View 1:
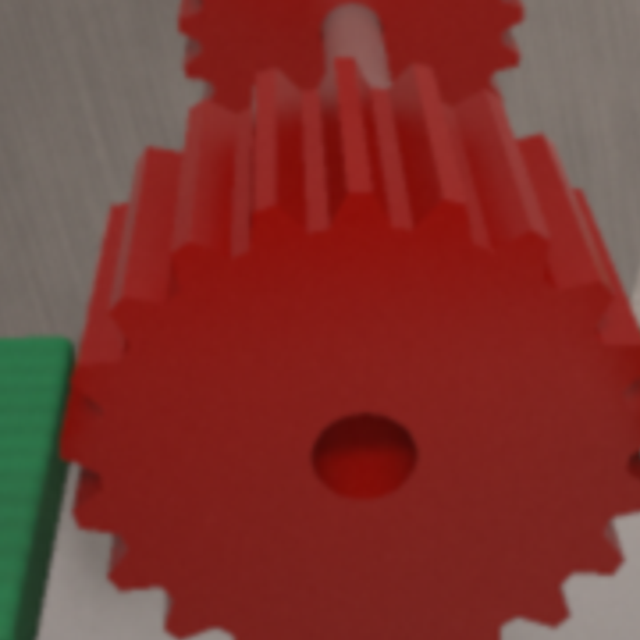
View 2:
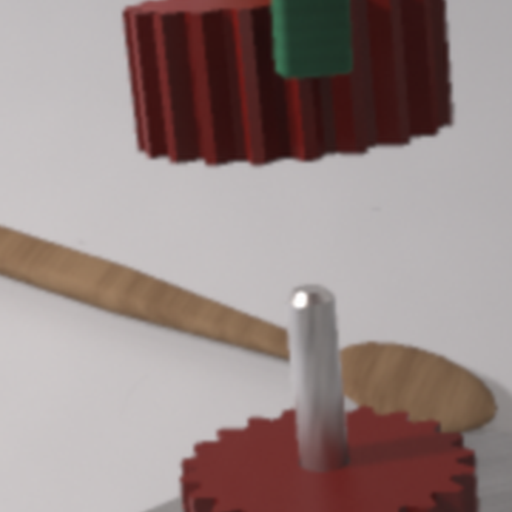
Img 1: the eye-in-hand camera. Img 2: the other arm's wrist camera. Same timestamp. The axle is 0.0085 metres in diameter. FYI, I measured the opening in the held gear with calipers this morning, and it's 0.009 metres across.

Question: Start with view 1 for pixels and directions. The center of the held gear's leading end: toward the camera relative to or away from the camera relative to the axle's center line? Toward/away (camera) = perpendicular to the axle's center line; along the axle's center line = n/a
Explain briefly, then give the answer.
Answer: View 1: leading end at (348, 284), axle at (367, 144)
View 2: leading end at (293, 131), axle at (308, 289)
Let g be the gap along the axis, d the offset away from view 1's camera, and s the offset to the right in view 1
s ≈ -3.9 mm
In view 1 it looks 13.4 mm out along the axis: 0.52 g + 0.86 d + 0.02 s = 13.4
In view 2 it looks 25.8 mm out along the axis: 0.96 g + 0.07 d + 0.28 s = 25.8
Solving: g = 28.1 mm, d = -1.3 mm
Final answer: Toward
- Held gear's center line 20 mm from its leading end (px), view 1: (361, 430)
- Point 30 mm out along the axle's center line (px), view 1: (389, 301)
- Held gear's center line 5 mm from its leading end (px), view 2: (290, 101)
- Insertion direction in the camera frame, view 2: [0.12, 0.97, 0.19]
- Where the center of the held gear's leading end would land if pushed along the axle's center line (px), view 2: (308, 296)
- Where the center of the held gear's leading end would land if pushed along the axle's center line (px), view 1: (334, 139)
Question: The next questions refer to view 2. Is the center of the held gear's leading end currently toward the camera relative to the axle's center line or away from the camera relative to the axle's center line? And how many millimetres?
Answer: Toward, 4.1 mm
